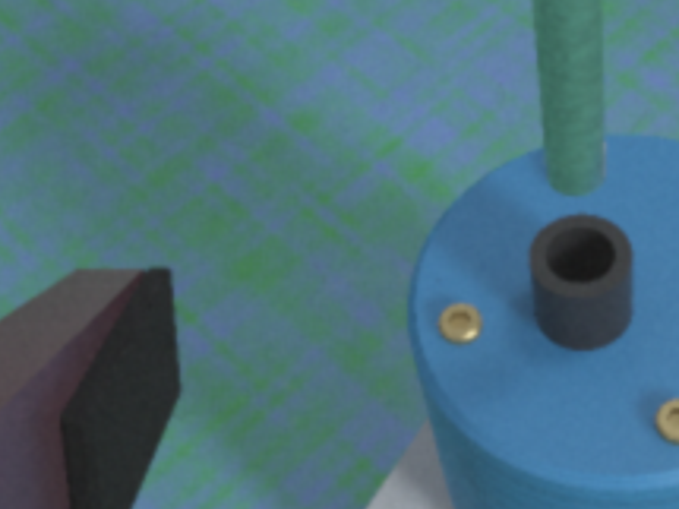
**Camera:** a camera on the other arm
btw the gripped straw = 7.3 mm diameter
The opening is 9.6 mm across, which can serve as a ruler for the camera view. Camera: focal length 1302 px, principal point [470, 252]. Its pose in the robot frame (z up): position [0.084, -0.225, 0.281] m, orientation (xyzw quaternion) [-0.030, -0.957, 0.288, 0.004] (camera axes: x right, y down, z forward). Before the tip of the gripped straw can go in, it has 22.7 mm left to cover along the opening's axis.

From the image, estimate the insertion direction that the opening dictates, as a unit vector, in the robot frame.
[-0.09, 0.06, -0.99]
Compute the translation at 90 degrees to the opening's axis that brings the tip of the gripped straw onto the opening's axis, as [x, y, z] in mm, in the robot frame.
[-0.3, -4.4, -0.2]
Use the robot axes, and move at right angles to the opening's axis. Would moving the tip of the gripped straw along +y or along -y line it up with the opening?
-y
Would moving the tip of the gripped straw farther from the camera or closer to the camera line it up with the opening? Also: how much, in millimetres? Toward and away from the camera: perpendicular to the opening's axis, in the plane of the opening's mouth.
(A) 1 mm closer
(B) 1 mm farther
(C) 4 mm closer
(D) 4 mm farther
D
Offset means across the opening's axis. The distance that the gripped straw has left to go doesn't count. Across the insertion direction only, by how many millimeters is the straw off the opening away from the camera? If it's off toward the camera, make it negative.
-4 mm
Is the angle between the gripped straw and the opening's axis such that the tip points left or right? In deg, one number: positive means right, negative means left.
0
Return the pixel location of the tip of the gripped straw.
[576, 173]
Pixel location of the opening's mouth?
[580, 254]
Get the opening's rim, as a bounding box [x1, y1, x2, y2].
[545, 227, 615, 283]
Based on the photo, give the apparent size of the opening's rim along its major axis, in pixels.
70 px
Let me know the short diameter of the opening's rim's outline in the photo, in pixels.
56 px
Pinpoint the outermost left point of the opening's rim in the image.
[545, 256]
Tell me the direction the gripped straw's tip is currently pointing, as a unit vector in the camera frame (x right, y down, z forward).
[0.10, 0.59, 0.80]
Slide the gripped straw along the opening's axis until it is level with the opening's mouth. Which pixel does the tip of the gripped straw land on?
[581, 281]
